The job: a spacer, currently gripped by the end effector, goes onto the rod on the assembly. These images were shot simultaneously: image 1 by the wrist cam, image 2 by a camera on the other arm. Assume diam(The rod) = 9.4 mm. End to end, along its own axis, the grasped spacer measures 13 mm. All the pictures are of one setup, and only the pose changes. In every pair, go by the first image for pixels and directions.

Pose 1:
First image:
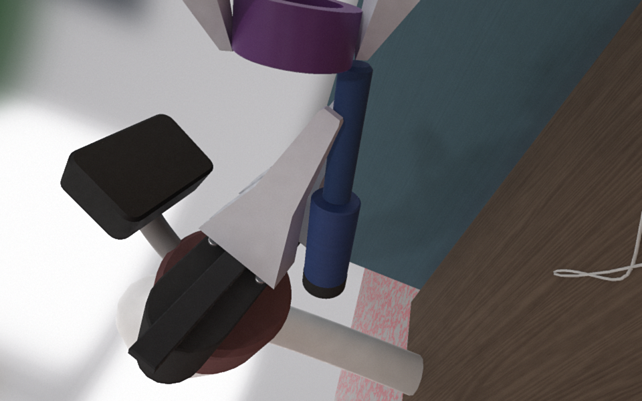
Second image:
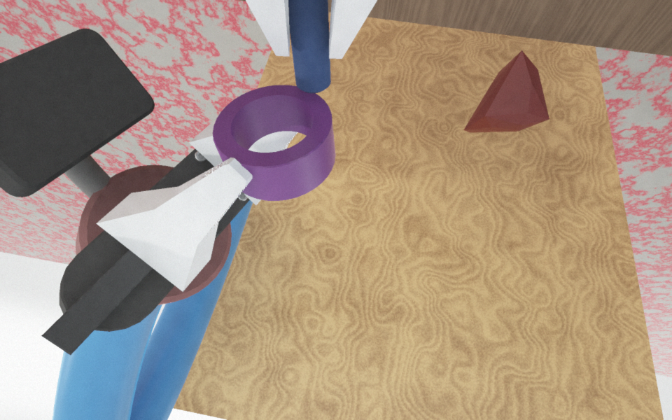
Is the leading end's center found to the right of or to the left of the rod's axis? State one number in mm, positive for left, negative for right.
+16.5

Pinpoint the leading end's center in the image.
[293, 55]

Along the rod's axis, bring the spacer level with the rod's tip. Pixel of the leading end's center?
[292, 60]

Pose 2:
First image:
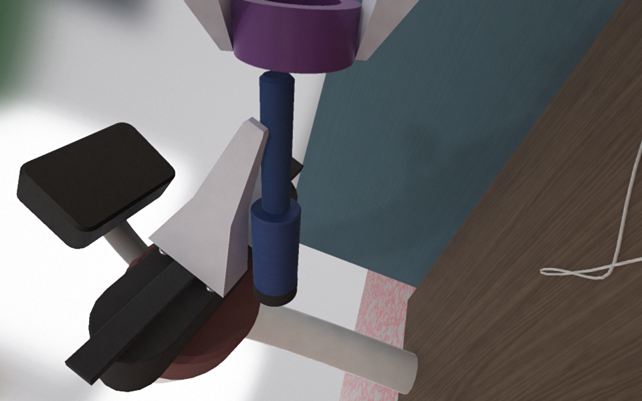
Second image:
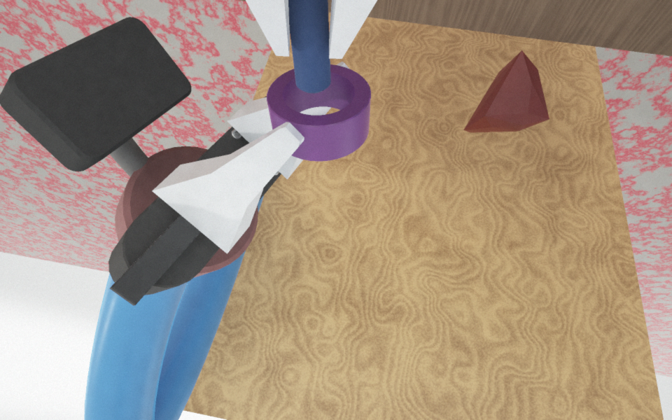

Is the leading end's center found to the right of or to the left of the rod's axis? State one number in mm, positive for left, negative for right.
-4.4

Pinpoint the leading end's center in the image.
[294, 55]

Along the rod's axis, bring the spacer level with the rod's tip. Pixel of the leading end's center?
[294, 77]

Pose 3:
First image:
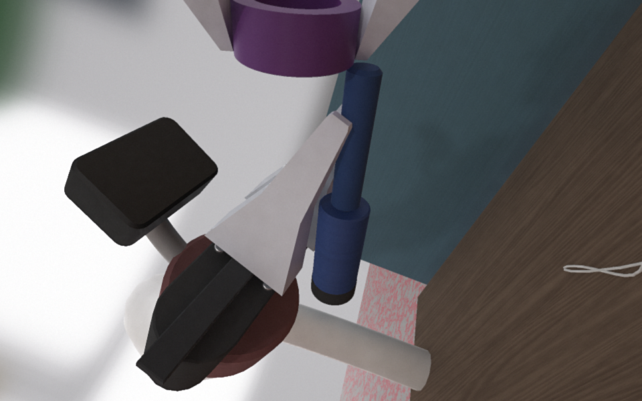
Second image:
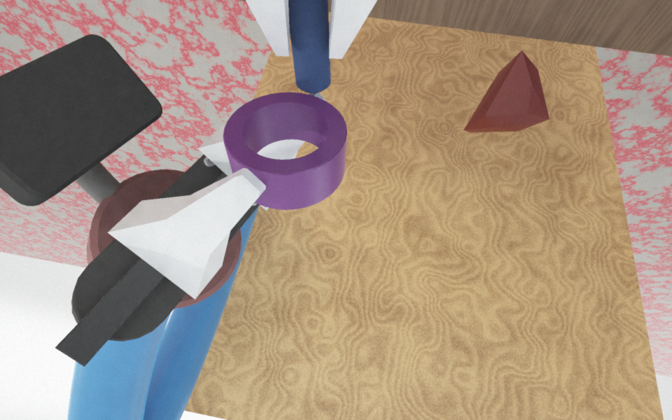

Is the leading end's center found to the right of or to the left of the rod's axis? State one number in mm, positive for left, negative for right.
+18.0

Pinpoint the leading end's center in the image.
[294, 56]

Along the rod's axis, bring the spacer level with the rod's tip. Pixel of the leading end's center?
[294, 59]
